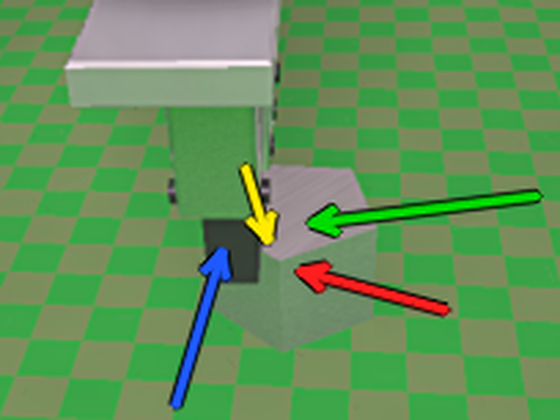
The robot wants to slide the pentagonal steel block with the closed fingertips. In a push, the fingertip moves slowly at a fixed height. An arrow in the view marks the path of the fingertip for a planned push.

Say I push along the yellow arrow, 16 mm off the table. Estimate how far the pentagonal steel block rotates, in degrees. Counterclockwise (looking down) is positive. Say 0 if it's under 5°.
24

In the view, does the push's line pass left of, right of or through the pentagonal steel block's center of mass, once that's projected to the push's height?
Left of it

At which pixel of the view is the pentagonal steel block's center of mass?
(292, 252)

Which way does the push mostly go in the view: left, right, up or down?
down

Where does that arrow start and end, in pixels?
From (245, 168) to (267, 239)
